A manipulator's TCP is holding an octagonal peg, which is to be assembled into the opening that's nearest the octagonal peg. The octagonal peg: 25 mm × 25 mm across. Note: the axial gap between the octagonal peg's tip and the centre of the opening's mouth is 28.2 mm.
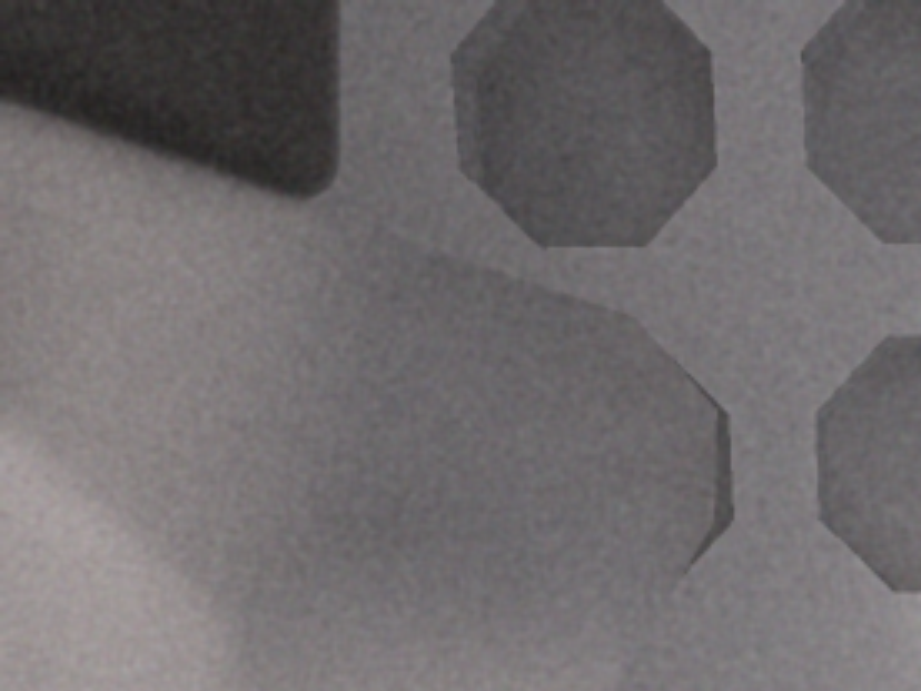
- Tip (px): (577, 452)
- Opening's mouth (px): (606, 469)
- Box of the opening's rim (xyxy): [478, 338, 733, 596]
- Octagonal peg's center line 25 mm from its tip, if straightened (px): (451, 409)
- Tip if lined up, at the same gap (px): (500, 434)
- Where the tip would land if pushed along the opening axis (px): (668, 484)
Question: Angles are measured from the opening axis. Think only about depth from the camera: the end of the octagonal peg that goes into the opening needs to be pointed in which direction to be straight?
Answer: Toward the camera
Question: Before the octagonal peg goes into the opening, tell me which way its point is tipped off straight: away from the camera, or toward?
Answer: Away
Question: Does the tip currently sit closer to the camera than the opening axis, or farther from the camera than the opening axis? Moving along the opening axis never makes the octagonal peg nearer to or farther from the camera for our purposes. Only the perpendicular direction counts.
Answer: Closer
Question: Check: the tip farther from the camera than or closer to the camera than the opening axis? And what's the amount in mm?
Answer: 7.3 mm closer
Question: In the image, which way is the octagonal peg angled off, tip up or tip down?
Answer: Tip up
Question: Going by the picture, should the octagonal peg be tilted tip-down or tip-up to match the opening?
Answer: tip-down
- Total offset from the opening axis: 7.3 mm
